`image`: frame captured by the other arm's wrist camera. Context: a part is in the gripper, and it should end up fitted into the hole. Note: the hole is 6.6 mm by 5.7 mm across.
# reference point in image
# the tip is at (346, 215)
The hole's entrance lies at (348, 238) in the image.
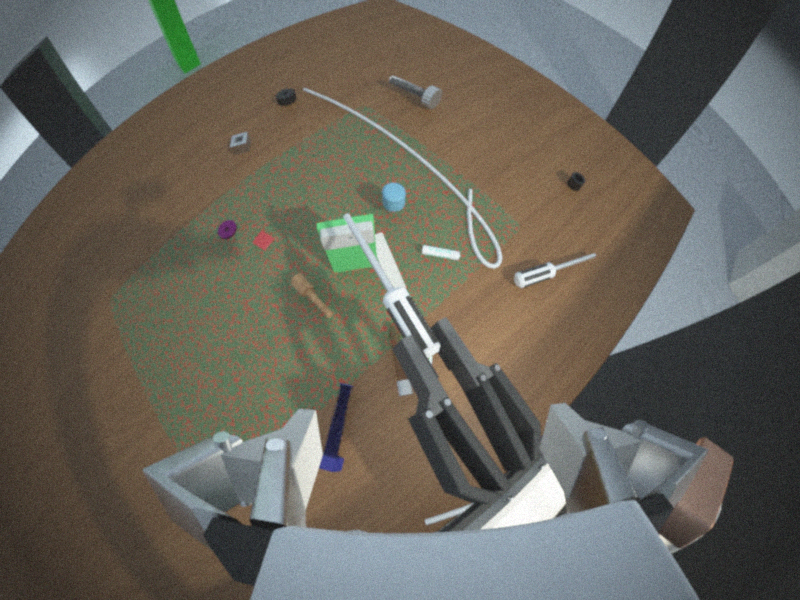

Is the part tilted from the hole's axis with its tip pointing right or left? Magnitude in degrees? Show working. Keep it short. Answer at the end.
Tip at (346, 215)
50 mm back along its center line: (375, 264)
If it were straight, that would be at (353, 270)
The difference has a component of 23.1 px right
At about 1.34 px/mm, that's 23.1 / 1.34 = 17.2 mm
Its back end leans asin(17.2 / 50) = 20° that way, so its tip points left
So: left, 20°

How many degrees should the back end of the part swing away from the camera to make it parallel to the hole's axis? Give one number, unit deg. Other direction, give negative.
0

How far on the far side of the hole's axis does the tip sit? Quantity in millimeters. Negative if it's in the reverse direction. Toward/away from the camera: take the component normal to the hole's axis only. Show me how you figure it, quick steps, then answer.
Tip at (346, 215), hole at (348, 238)
Gap along the axis ≈ 2.0 mm
Pushed straight in, it lands at (345, 213)
Its miss has a component of 25.0 px toward the camera
Scale that way ≈ 0.61 px/mm
Offset = 25.0 / 0.61 = 41.0 mm
So: -41.0

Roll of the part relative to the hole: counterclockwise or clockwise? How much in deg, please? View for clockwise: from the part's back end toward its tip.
Can't tell exactly from this view: somewhere between 32° clockwise and 32° counterclockwise. I'd look again from closer, or from another side.

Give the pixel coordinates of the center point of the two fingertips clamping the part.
(419, 332)

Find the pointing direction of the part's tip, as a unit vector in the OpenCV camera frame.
[-0.50, -0.82, 0.26]

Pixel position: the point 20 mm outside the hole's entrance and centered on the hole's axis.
(351, 257)

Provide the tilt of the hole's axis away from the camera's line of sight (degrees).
60°

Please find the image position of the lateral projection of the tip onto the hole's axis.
(348, 240)
